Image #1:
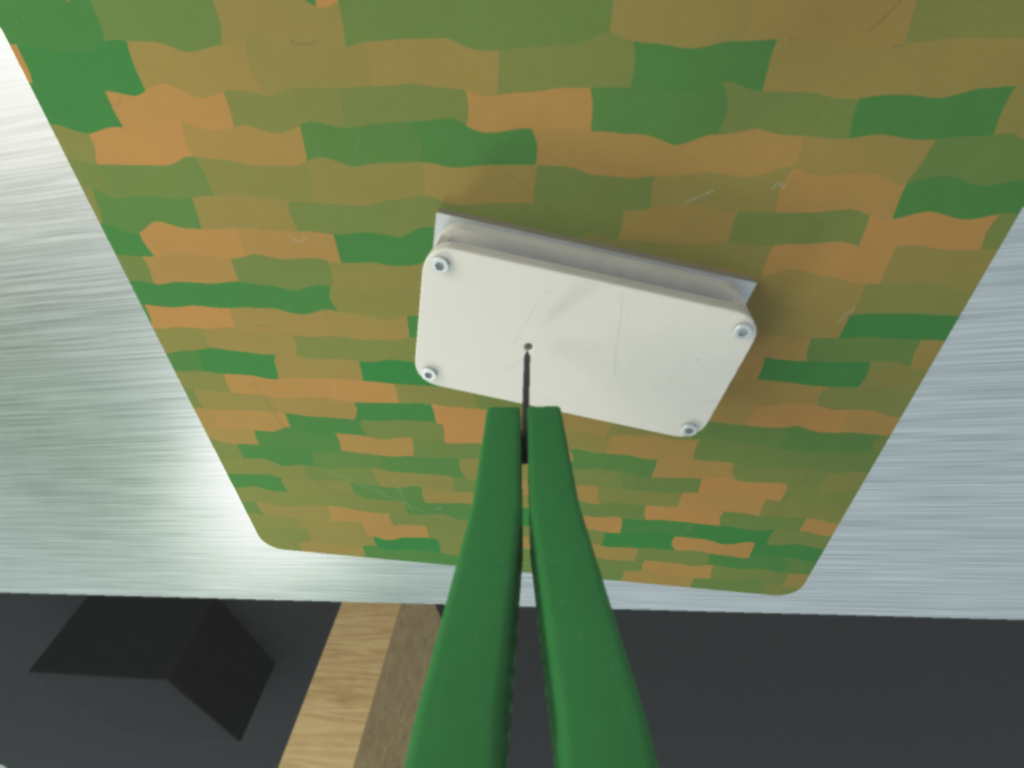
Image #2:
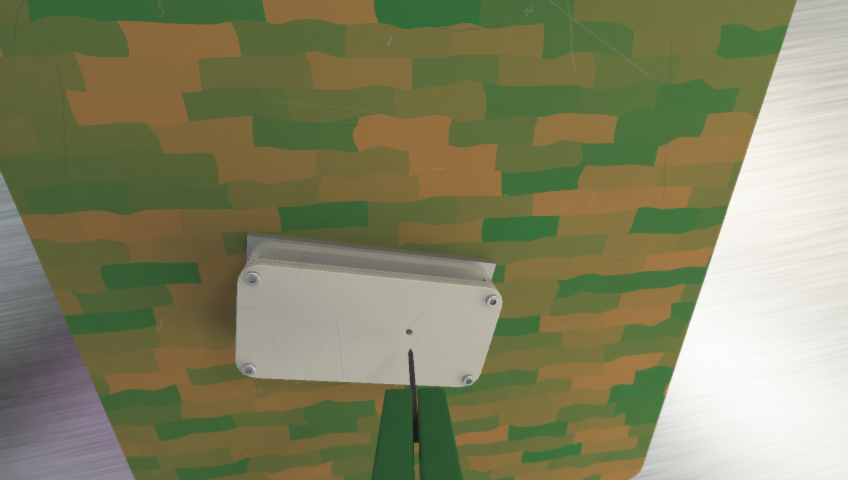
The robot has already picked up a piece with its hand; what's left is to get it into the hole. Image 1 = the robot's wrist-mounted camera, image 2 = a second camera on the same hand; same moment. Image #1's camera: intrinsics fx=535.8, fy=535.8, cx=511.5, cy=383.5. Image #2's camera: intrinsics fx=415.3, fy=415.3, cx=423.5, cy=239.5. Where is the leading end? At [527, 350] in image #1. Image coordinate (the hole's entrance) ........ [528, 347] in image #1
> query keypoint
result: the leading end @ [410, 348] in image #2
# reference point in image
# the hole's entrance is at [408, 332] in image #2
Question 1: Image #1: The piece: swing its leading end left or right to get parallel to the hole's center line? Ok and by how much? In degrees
right, 4.6 degrees
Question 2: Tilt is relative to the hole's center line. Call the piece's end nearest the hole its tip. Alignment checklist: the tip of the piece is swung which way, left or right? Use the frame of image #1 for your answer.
left
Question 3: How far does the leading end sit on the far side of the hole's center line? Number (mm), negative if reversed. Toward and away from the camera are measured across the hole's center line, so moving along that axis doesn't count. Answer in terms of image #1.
-3.1
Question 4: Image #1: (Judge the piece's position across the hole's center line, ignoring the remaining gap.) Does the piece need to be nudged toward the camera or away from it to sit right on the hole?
Away from it
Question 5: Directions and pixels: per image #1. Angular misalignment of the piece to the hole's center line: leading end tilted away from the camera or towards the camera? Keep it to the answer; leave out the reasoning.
towards
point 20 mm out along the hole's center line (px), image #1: [522, 384]
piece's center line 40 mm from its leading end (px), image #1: [524, 444]
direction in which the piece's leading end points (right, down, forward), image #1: [0.04, -0.66, 0.75]
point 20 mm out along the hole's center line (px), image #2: [414, 365]
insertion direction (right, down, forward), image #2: [-0.15, -0.42, 0.90]
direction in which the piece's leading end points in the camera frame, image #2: [-0.07, -0.37, 0.93]
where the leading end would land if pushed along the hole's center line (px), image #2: [408, 338]
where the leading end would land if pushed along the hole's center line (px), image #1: [529, 339]
